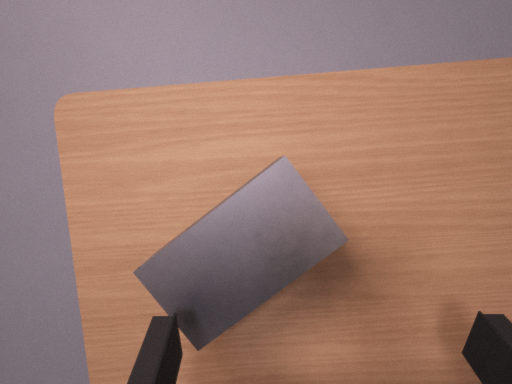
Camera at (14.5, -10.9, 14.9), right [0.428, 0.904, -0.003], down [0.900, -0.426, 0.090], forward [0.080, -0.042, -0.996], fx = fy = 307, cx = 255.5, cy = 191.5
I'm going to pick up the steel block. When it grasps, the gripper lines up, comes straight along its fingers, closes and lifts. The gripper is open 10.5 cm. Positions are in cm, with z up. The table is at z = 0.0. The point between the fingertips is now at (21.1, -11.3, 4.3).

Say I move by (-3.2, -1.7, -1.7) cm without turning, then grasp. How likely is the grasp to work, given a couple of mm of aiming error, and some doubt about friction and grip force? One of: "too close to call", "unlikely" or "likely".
too close to call

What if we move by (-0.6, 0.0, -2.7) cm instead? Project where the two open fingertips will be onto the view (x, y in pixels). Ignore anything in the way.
(189, 290) and (422, 288)

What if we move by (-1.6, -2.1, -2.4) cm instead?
(134, 292) and (373, 290)

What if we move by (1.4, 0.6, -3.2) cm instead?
(222, 317) and (447, 316)
